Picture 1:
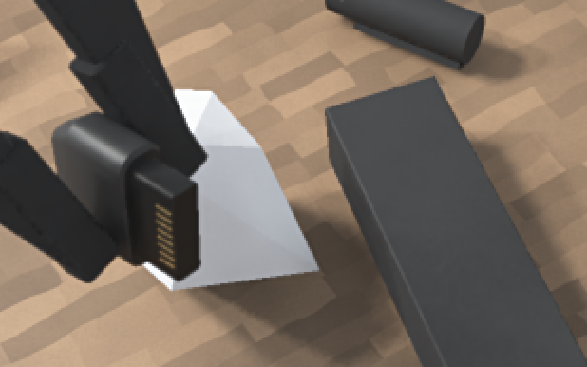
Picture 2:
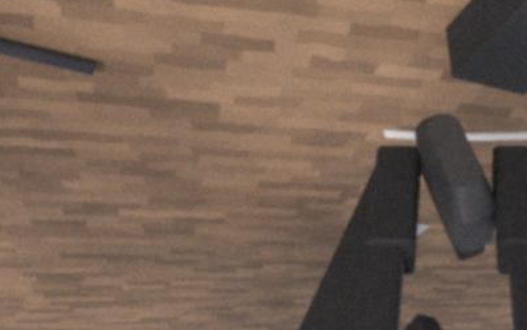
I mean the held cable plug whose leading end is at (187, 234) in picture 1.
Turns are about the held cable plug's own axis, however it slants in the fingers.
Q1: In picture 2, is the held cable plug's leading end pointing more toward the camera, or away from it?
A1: Away
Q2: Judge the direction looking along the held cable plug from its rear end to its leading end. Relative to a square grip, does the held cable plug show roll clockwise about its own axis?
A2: No
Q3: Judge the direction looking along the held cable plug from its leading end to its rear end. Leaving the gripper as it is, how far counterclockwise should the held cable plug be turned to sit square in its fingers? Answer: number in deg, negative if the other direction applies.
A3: 22
